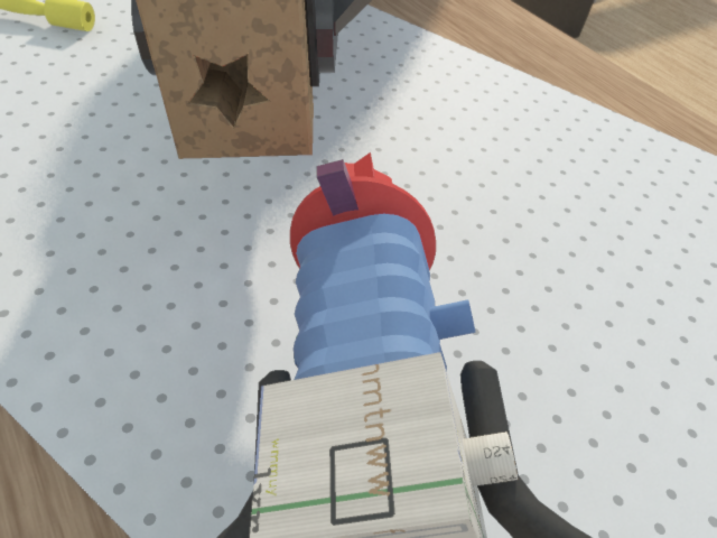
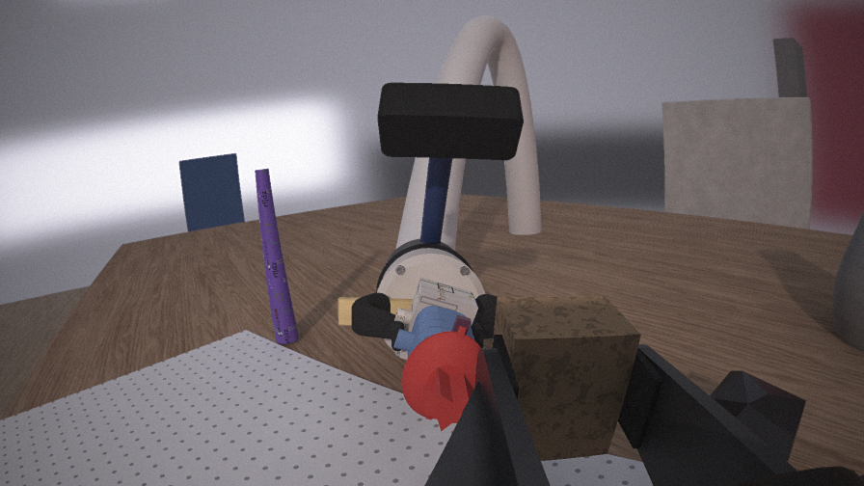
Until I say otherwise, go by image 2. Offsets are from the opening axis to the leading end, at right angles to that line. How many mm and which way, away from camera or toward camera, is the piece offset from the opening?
10.8 mm away from the camera.
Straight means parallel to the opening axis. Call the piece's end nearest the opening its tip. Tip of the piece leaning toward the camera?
Yes
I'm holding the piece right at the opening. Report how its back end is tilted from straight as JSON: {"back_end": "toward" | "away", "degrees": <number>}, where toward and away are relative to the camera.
{"back_end": "away", "degrees": 4}
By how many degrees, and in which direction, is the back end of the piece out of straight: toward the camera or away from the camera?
4°, away from the camera
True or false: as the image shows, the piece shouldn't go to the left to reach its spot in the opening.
True
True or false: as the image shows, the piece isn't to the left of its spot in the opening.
False
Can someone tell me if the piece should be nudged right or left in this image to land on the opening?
It should be nudged right.
